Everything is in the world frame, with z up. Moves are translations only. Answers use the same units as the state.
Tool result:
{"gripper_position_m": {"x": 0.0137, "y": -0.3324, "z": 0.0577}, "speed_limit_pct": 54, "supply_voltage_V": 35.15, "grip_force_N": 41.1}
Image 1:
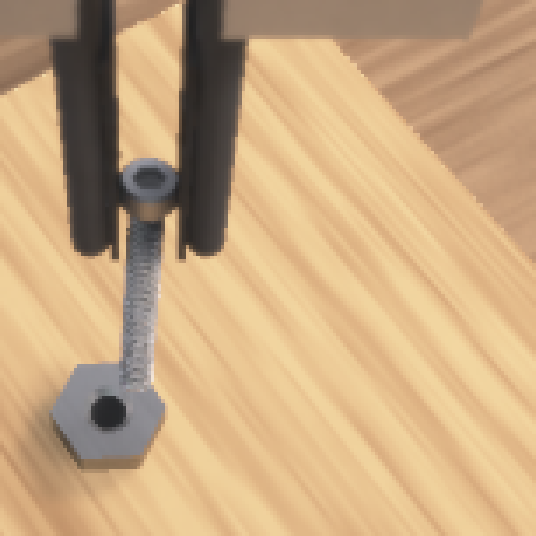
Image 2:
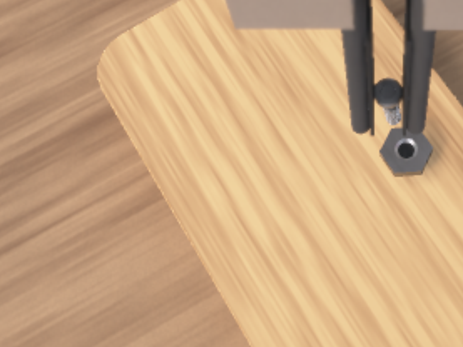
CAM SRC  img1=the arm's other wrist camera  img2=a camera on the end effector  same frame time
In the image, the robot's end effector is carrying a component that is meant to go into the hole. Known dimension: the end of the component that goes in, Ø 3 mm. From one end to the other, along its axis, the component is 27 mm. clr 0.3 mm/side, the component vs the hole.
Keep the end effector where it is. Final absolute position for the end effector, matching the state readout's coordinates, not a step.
{"x": 0.0137, "y": -0.3324, "z": 0.0577}
